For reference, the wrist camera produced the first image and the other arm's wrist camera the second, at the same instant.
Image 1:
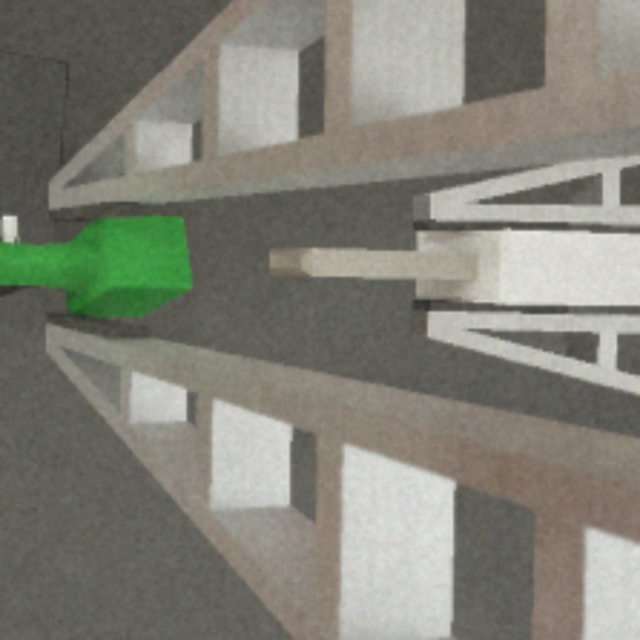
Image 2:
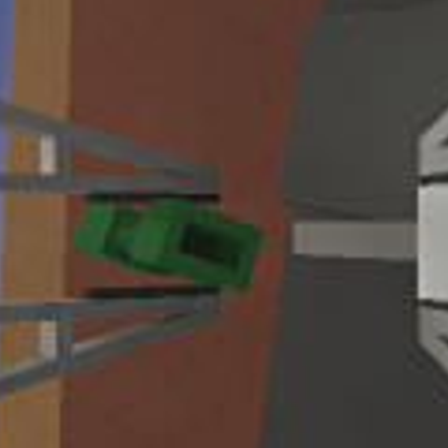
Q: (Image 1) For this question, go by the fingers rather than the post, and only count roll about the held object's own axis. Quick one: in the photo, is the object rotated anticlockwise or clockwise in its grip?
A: It's rotated anticlockwise in its grip.

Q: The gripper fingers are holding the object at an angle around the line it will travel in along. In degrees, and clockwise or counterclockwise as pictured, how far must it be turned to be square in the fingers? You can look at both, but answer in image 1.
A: 19 degrees, clockwise

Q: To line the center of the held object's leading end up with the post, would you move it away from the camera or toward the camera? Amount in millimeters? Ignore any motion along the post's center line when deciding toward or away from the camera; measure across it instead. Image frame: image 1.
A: 4.6 mm away

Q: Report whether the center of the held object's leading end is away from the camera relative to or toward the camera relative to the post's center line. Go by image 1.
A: Toward

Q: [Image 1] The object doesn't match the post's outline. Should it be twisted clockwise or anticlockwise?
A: clockwise

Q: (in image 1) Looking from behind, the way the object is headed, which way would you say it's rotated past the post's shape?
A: Counterclockwise.

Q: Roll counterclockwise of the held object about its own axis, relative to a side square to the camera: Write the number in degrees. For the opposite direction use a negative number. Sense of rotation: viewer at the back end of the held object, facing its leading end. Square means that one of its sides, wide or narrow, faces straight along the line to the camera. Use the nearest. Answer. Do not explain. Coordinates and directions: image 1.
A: 18

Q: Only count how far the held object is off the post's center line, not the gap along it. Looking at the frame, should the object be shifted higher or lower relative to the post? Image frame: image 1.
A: Higher

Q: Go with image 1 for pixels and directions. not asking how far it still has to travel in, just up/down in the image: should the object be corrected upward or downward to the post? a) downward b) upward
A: b
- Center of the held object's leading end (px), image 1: (161, 269)
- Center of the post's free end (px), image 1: (285, 262)
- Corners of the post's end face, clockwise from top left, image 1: (269, 255), (302, 255), (301, 269), (269, 268)
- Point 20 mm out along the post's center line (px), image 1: (166, 259)
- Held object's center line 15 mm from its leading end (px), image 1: (60, 265)
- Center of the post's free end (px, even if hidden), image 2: (320, 237)
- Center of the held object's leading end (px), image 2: (212, 245)
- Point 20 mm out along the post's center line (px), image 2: (249, 236)
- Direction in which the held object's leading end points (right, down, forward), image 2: [0.45, 0.01, -0.89]
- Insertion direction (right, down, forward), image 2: [0.47, 0.00, -0.88]
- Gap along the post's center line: 23.3 mm
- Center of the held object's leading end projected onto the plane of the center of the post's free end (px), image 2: (290, 249)
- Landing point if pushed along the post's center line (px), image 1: (305, 272)
